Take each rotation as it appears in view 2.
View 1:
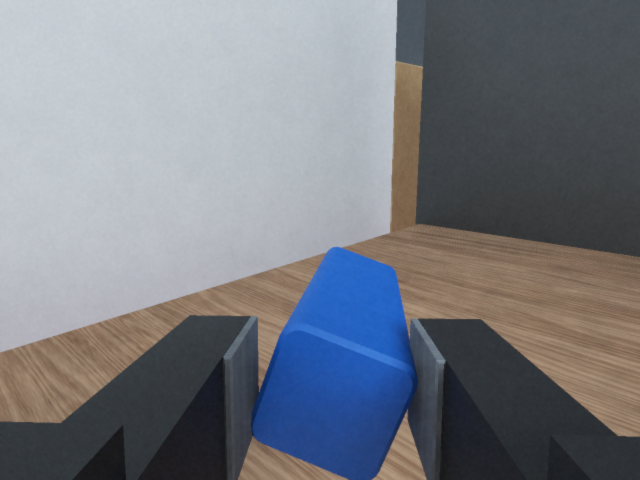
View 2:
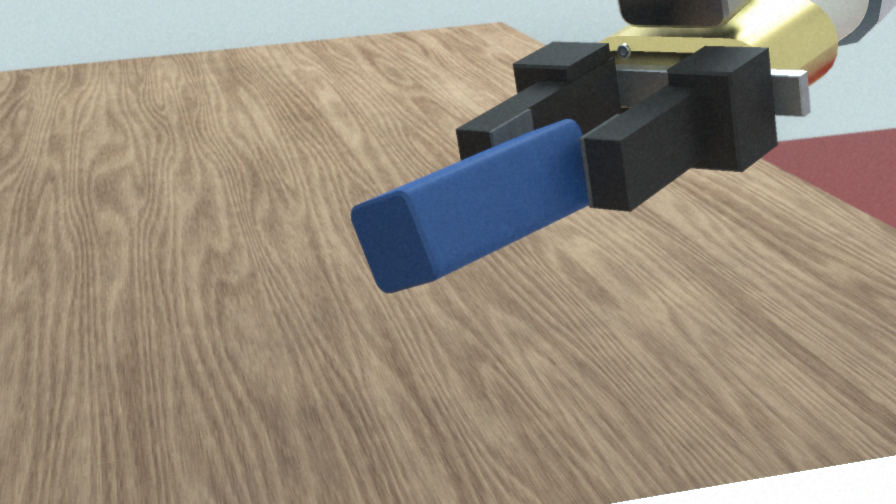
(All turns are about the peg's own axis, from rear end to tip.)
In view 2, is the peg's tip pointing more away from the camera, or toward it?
toward
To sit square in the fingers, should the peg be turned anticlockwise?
no
